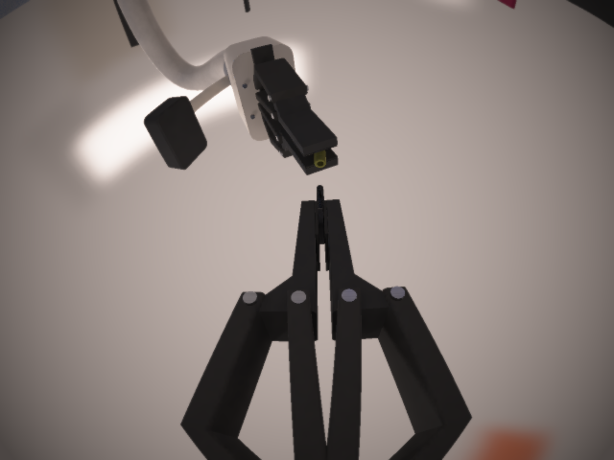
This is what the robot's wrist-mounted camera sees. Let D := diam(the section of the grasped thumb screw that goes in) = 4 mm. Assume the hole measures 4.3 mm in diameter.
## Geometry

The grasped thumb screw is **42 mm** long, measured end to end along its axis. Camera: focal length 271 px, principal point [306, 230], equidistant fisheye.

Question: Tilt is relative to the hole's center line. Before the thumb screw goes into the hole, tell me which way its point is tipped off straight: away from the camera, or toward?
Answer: Away
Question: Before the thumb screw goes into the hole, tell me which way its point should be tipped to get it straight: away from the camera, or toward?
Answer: Toward
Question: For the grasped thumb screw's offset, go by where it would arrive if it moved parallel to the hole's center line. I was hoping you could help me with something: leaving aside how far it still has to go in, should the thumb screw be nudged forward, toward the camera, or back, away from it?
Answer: back
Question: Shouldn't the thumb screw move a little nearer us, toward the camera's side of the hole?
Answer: No
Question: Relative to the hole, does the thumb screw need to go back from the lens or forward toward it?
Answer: Back from the lens, 3.0 mm.
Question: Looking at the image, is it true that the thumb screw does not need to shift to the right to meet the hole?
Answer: No
